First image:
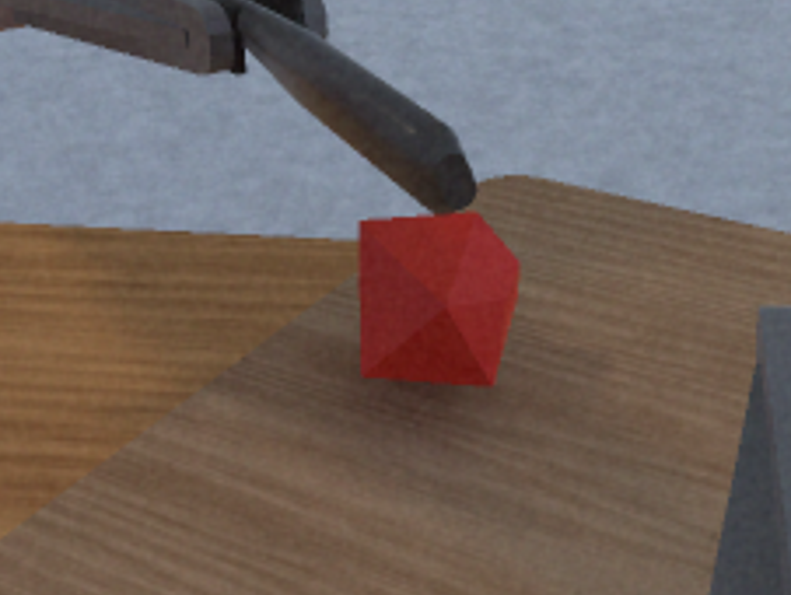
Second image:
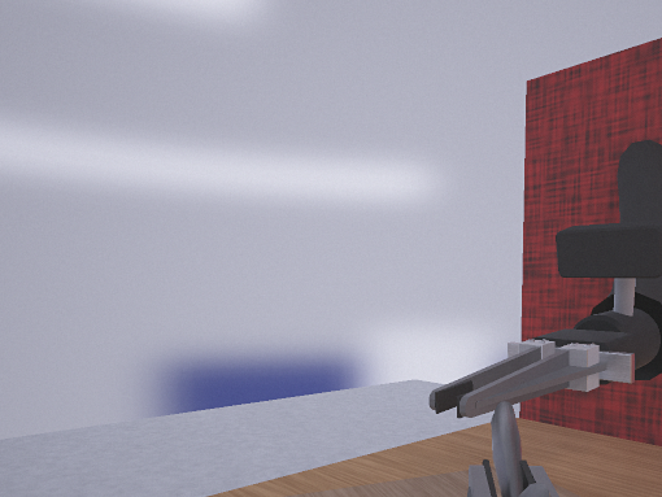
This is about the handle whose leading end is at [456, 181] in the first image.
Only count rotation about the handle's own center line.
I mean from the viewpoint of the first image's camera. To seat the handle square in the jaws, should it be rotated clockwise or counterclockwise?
clockwise
